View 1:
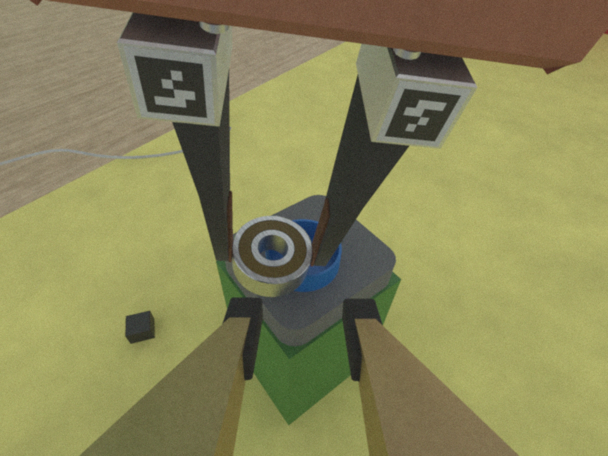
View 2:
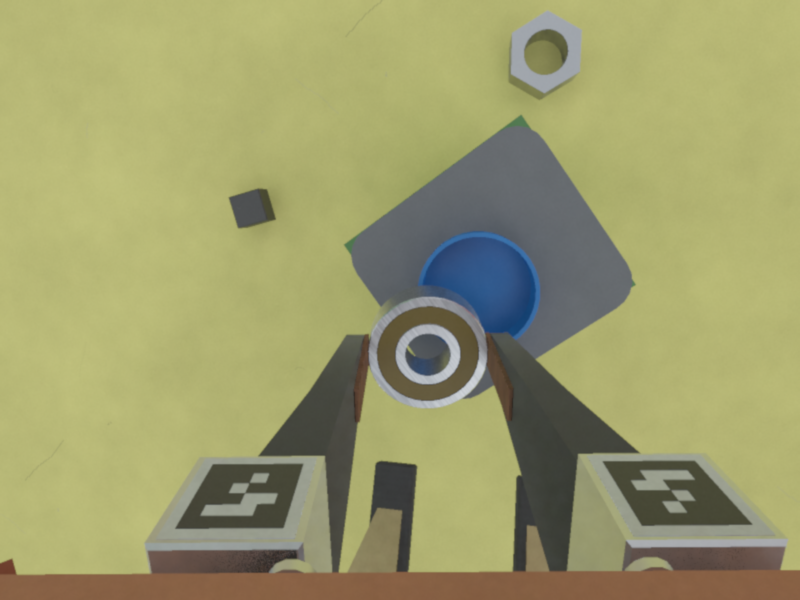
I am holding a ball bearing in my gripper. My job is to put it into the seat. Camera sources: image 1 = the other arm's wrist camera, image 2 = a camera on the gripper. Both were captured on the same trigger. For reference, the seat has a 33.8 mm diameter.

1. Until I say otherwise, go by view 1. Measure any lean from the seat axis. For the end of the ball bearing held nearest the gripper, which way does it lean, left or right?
right

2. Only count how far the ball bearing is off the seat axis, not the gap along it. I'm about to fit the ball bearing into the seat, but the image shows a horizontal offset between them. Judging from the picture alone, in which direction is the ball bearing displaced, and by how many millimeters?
Left, 15.0 mm.

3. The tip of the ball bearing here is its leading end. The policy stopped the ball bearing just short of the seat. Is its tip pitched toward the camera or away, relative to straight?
Its tip is pitched away from the camera.

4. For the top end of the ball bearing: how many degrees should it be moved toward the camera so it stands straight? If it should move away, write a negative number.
-8°

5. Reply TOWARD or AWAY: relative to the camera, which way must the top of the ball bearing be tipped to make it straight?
AWAY

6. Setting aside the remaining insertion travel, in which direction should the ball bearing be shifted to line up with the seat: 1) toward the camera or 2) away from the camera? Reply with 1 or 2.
2

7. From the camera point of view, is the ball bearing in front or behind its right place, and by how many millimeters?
In front, 13.3 mm
